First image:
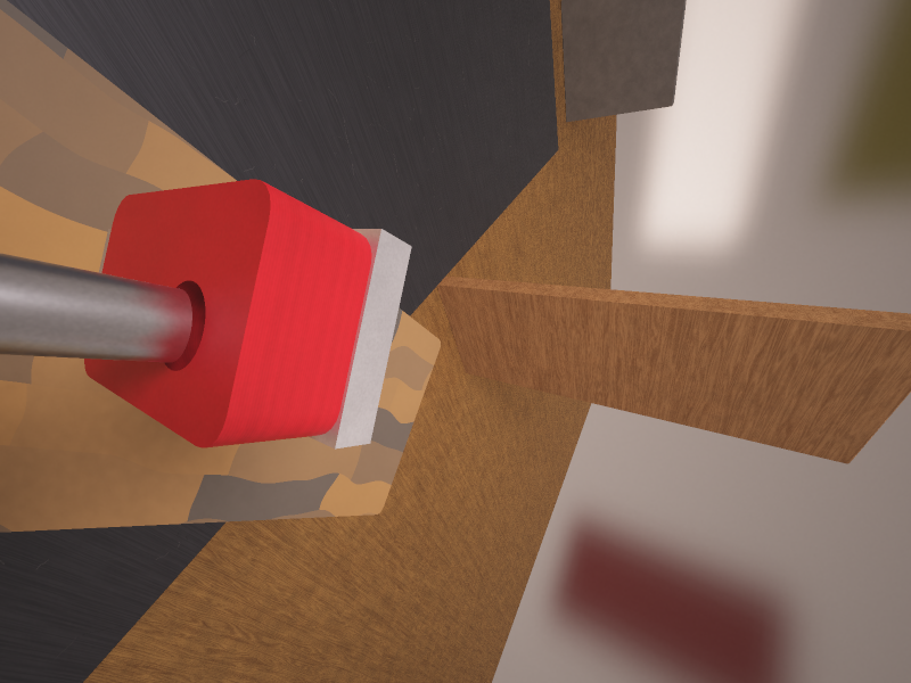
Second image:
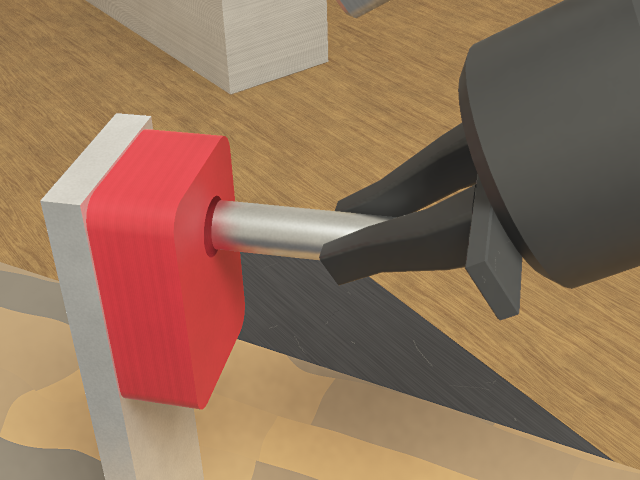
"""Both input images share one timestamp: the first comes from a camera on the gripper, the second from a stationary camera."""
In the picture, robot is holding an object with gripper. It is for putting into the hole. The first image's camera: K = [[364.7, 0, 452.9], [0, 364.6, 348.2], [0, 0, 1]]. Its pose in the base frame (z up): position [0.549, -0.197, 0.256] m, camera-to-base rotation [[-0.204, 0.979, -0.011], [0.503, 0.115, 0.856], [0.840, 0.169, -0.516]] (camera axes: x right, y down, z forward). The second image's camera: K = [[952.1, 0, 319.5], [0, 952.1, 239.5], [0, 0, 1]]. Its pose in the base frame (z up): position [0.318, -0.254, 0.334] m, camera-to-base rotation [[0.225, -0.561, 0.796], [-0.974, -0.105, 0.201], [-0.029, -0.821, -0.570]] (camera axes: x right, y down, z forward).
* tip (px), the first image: (174, 325)
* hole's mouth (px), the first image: (181, 325)
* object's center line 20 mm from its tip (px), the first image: (32, 308)
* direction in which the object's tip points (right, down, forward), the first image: [0.52, 0.09, 0.85]
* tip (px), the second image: (218, 224)
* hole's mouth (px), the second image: (214, 226)
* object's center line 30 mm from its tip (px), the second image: (310, 234)
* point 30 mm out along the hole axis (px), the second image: (305, 236)
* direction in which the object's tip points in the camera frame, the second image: [-0.98, -0.10, 0.17]
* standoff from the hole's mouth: 0.16 cm
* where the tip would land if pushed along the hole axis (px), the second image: (214, 224)
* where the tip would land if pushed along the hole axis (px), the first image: (182, 326)

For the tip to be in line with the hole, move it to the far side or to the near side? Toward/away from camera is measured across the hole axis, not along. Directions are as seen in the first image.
far side

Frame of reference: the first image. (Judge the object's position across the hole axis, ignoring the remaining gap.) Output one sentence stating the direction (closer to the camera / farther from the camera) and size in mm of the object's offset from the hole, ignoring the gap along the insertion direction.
The object is 0.7 mm closer to the camera.

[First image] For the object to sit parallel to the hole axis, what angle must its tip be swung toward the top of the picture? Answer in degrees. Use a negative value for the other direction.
-1

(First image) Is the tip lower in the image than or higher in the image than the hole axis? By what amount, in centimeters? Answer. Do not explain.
lower, 0.03 cm

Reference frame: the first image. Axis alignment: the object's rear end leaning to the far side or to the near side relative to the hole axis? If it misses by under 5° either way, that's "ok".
ok

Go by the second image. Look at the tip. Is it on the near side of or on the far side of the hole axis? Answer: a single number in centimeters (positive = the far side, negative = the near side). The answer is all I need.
-0.02

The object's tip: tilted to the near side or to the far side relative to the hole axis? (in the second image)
near side

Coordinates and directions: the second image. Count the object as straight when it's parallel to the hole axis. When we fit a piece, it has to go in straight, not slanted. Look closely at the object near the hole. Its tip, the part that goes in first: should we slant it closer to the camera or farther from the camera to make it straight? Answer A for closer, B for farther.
B
